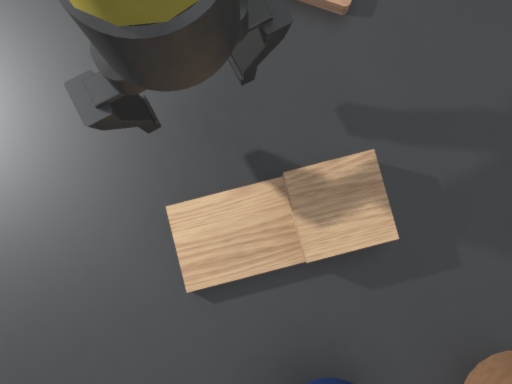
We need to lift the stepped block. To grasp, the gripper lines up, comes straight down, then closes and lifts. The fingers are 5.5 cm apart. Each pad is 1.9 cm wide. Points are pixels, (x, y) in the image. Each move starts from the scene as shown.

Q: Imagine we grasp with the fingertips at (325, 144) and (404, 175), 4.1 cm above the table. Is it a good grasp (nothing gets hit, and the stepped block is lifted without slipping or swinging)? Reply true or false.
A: false

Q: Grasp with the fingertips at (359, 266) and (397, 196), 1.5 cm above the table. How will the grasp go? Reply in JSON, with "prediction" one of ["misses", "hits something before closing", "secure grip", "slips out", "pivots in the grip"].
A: {"prediction": "slips out"}

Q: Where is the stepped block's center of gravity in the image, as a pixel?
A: (298, 217)
